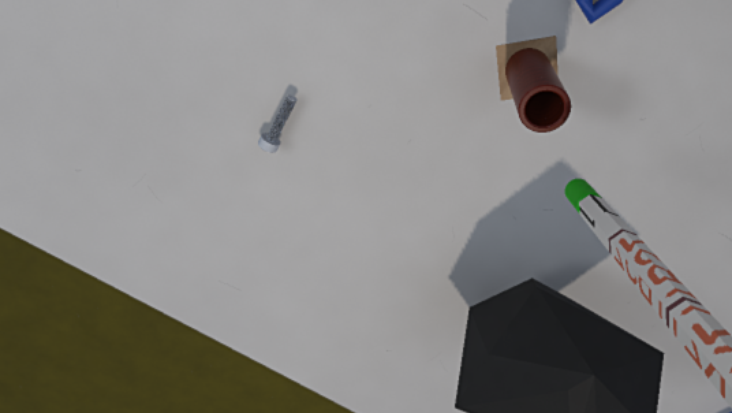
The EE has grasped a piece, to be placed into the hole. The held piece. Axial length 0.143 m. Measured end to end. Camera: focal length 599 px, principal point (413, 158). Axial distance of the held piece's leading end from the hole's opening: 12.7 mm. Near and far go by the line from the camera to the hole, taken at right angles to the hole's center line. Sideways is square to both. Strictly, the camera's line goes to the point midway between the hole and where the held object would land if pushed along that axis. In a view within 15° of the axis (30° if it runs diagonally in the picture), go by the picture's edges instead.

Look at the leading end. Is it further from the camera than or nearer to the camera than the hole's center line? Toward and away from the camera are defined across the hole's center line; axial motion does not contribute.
Further
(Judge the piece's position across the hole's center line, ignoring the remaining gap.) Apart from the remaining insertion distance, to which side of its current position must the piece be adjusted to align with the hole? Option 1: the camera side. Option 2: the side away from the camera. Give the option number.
1
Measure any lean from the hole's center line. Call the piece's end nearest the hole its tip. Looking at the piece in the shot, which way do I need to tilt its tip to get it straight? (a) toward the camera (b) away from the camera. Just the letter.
a
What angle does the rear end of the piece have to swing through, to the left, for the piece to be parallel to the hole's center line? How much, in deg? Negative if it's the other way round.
8
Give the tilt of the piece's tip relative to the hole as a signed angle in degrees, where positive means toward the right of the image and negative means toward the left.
-8°
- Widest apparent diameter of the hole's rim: 40 px
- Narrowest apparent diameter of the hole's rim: 35 px
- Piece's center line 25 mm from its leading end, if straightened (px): (596, 237)
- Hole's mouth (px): (544, 109)
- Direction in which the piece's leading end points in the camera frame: [-0.04, -0.30, 0.95]
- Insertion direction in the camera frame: [0.02, -0.48, 0.88]
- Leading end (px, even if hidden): (576, 189)
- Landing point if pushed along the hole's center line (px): (567, 169)
